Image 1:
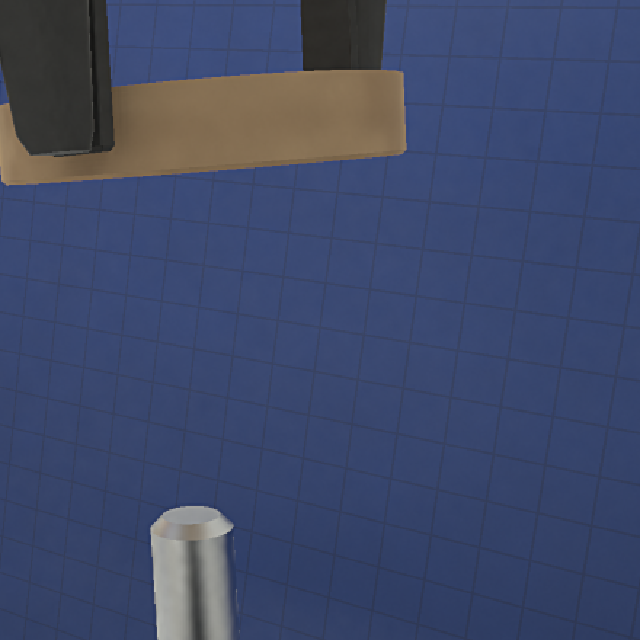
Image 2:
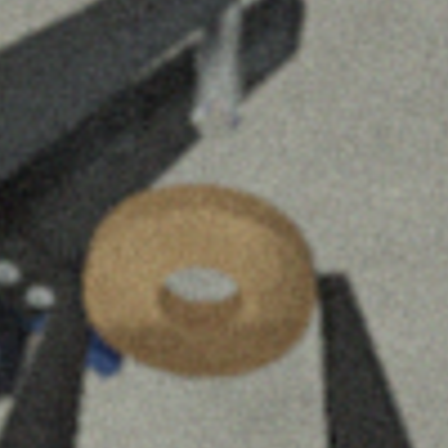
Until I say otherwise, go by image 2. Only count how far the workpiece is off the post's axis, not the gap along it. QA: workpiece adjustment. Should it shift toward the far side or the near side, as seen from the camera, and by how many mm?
Near side, 4 mm

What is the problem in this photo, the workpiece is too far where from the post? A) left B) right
A

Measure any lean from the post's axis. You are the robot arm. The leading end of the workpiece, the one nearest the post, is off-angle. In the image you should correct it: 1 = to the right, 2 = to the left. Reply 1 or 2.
2

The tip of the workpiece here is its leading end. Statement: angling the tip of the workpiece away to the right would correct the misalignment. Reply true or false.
false

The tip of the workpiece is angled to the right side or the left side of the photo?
It is angled to the right side.
